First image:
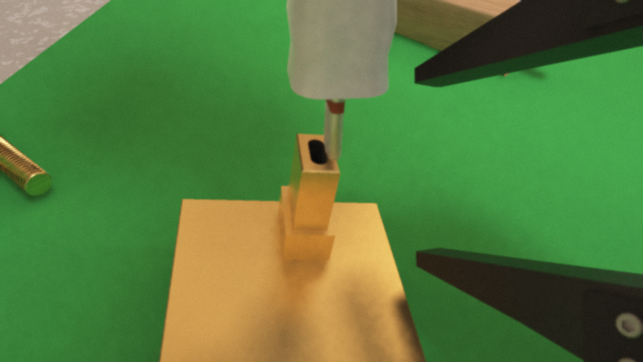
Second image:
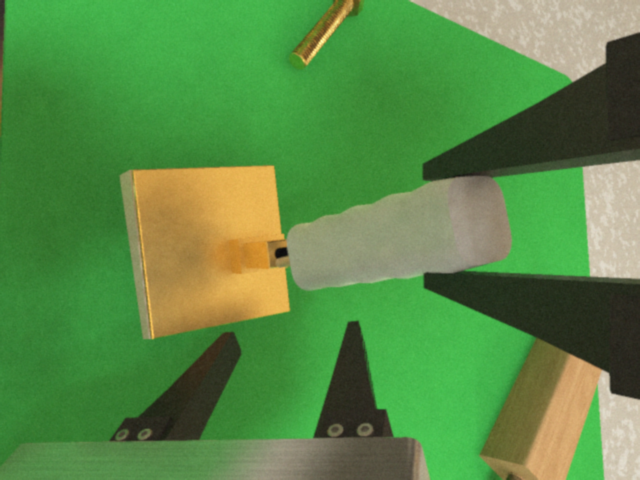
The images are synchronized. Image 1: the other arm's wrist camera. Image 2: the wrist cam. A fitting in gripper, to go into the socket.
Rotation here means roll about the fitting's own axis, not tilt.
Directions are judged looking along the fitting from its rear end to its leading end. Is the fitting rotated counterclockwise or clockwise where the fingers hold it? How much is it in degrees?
6° counterclockwise

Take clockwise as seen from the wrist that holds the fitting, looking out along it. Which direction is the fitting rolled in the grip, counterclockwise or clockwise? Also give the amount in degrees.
6° counterclockwise
